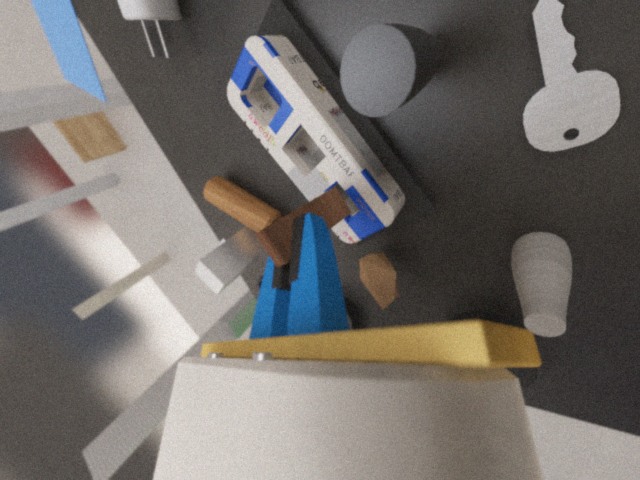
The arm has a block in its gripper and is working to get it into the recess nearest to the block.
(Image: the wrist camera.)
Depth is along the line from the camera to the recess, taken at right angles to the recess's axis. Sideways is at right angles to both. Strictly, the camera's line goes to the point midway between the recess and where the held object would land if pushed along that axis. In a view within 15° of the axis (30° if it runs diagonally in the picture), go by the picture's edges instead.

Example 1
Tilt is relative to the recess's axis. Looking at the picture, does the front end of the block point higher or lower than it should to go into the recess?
lower

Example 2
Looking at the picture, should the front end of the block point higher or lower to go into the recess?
higher

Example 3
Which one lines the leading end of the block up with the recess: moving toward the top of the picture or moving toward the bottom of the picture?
Down
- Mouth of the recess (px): (342, 202)
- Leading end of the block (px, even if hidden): (340, 201)
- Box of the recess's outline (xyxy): [326, 183, 359, 220]
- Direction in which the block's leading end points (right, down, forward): [0.56, -0.44, 0.70]
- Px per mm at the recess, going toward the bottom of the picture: 2.1

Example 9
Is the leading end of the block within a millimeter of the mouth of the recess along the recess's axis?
Yes
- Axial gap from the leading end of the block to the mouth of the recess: 0.9 mm
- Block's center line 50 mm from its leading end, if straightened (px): (276, 263)
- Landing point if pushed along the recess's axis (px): (341, 200)
